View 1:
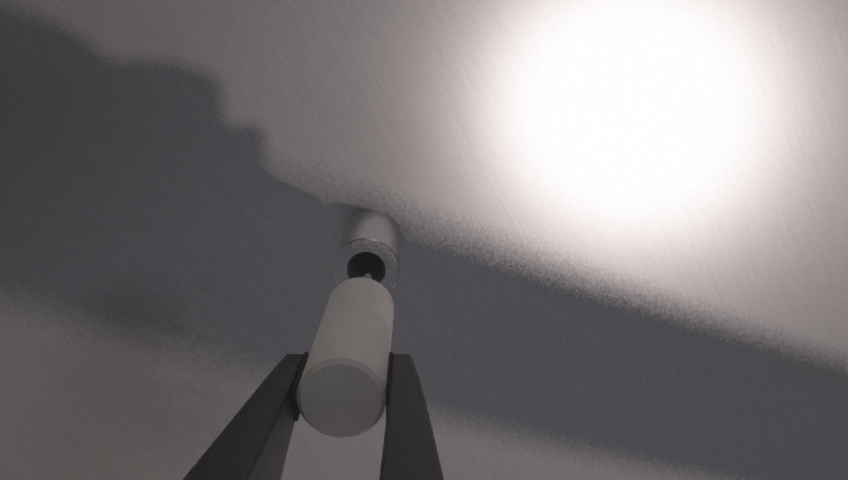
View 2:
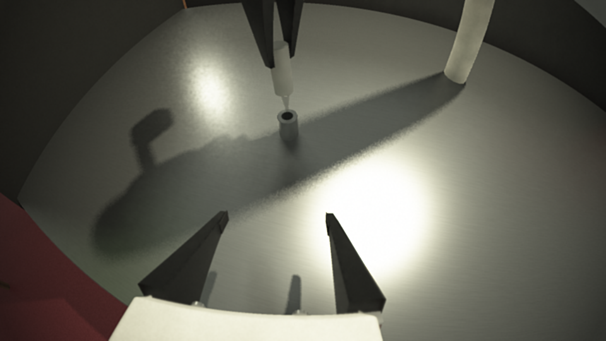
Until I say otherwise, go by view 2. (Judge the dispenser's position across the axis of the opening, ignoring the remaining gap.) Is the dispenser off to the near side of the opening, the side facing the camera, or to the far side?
far

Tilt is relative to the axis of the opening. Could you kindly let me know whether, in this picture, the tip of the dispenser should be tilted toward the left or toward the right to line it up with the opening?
The tip should be tilted toward the left.

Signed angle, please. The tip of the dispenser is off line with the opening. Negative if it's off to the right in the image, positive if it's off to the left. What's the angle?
-3°

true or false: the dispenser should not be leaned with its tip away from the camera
false

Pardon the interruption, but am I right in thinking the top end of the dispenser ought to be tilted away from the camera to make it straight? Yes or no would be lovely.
No

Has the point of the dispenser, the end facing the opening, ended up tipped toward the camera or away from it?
Toward the camera

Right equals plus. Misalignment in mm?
1 mm
